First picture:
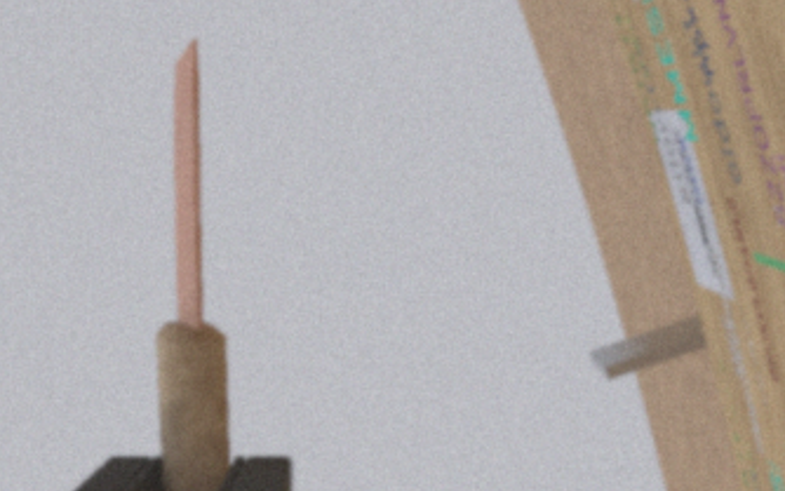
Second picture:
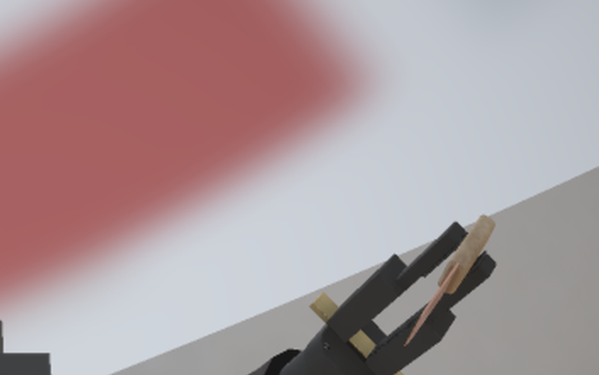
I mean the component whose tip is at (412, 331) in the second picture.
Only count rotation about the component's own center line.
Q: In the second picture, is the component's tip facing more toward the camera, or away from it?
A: Toward
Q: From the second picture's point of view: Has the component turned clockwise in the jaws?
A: No
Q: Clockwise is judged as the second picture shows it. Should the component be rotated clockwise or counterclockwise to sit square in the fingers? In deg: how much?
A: Clockwise, 16.8 degrees
